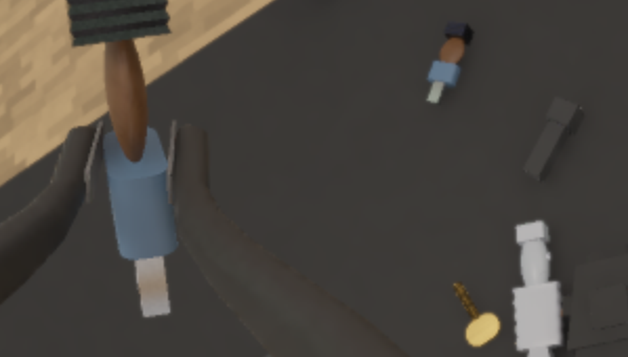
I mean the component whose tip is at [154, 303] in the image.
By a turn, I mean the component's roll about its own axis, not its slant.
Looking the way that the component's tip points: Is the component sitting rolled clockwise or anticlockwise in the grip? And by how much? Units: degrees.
11° anticlockwise
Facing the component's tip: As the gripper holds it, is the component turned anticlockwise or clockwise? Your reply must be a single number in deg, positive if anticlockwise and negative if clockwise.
-11
